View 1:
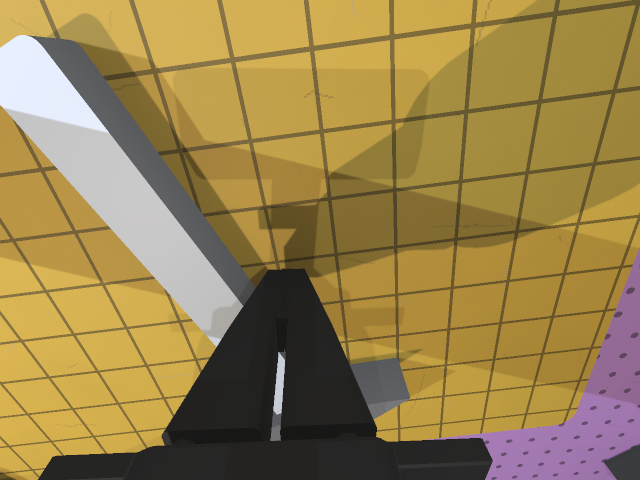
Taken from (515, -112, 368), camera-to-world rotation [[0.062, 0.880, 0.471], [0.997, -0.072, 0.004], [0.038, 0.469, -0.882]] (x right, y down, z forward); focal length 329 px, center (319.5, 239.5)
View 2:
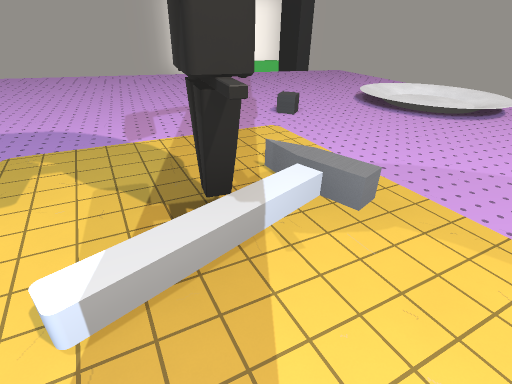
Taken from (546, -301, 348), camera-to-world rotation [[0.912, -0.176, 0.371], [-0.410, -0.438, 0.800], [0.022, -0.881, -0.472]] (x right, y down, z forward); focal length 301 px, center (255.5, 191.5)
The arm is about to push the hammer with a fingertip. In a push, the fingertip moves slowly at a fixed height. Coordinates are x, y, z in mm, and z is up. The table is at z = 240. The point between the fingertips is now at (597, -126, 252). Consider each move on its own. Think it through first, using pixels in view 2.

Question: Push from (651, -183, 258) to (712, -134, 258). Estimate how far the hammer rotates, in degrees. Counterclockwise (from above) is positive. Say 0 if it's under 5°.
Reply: Center of mass: (313, 176)
Path: (335, 208) to (359, 163)
Looking along the push, its line passes 28 mm right of the center of mass.
Pushing on the right turns it counterclockwise.
Answer: 49

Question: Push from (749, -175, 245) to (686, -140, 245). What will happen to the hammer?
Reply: Center of mass: (313, 176)
Path: (432, 192) to (334, 186)
Looking along the push, its line passes 1 mm left of the center of mass.
The fingertip meets that side 51° from head-on, so it slides along it, and the force ends up left of the center of mass.
That turns it clockwise.
Answer: It slides, and turns clockwise by about 5° (seen from above).
